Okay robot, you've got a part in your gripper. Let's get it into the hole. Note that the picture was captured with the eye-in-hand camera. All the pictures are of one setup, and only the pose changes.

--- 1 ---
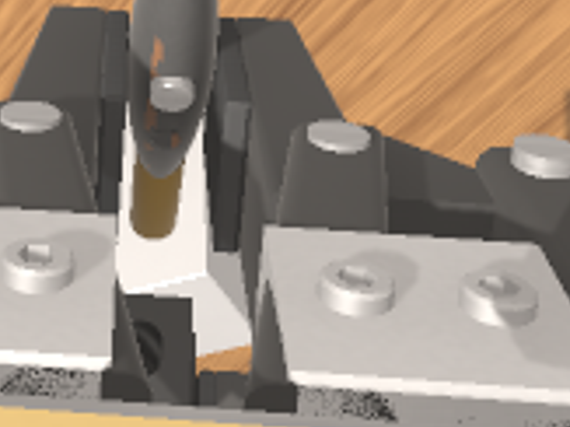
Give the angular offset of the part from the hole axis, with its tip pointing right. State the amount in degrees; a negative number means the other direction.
0

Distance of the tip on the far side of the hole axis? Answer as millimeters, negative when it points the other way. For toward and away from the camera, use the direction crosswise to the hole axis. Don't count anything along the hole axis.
2.1

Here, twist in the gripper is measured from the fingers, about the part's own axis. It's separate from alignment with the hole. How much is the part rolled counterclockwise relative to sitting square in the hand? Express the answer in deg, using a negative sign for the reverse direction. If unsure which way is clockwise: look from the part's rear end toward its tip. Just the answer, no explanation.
0

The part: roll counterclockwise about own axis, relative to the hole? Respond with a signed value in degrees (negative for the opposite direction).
0
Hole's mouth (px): (140, 348)
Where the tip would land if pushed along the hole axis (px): (139, 332)
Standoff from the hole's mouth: 28.4 mm

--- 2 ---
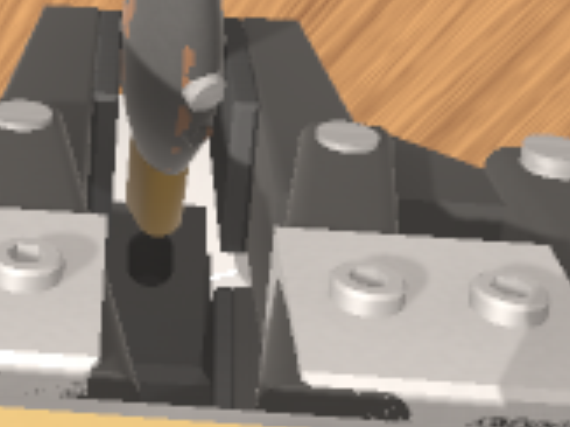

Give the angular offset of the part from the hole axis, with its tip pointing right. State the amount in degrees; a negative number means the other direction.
-2

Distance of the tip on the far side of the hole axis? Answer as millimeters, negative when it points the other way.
0.1

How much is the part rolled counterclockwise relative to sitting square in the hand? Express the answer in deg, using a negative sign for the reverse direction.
29

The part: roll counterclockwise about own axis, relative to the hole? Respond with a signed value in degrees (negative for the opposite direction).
29
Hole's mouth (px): (150, 257)
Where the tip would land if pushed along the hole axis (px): (150, 257)
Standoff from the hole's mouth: 9.7 mm

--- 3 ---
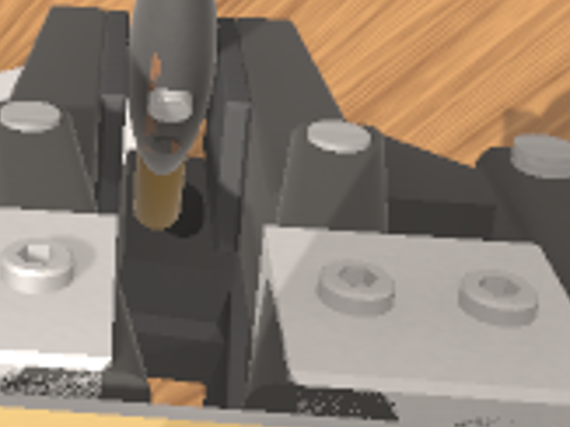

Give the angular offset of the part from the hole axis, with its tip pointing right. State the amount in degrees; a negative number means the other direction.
6

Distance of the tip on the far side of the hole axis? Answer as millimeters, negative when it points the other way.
-2.2

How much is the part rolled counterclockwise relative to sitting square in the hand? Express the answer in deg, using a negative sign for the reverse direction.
0

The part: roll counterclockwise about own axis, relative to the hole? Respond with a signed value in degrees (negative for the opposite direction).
0
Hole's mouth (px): (180, 208)
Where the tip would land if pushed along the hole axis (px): (151, 215)
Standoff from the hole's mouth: 3.0 mm

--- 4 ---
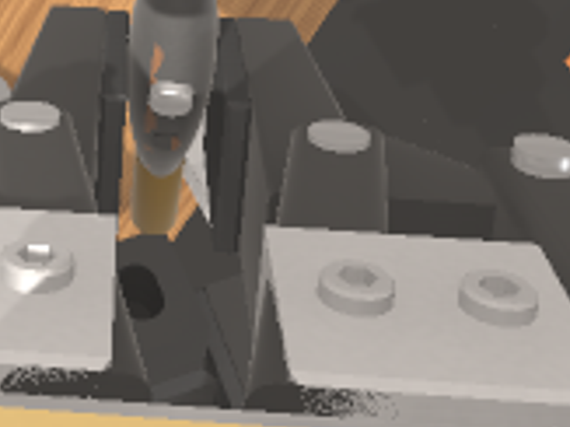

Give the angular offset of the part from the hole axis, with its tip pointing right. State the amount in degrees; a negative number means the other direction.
0

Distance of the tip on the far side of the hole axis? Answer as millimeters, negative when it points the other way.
-1.1

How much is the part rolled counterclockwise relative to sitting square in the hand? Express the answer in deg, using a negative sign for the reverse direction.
0

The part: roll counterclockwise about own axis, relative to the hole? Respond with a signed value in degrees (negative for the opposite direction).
-24
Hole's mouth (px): (139, 291)
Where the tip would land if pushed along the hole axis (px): (143, 300)
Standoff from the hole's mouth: 21.7 mm

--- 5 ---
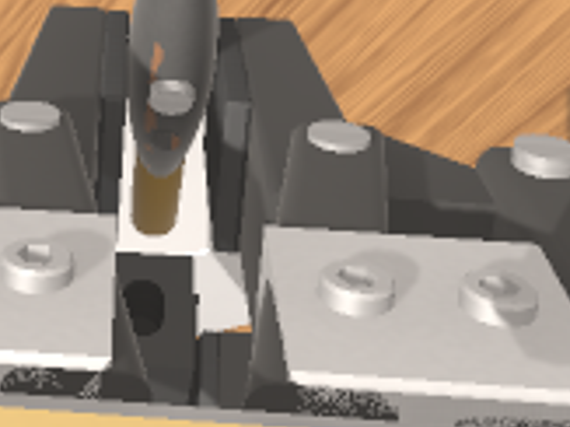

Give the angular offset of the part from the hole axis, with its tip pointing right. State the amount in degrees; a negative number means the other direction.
0

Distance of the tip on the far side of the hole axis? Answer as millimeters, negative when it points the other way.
0.0

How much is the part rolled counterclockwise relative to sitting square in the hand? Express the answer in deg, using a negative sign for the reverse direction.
0

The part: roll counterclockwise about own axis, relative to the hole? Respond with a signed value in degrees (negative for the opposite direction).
0
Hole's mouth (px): (142, 307)
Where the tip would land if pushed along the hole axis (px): (142, 307)
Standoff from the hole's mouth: 22.7 mm

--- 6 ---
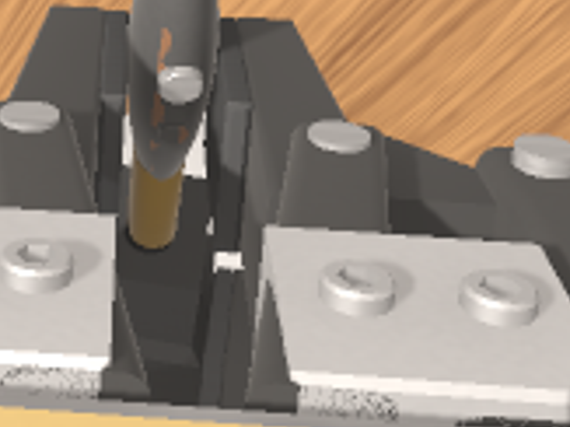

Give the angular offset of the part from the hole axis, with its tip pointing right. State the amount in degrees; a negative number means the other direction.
0

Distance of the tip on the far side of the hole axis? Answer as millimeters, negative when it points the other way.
0.0

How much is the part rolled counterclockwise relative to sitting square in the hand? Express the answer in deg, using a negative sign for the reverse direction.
6

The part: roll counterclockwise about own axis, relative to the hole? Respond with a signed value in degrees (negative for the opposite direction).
12
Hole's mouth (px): (150, 224)
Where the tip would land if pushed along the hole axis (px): (150, 224)
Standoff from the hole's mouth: 0.6 mm
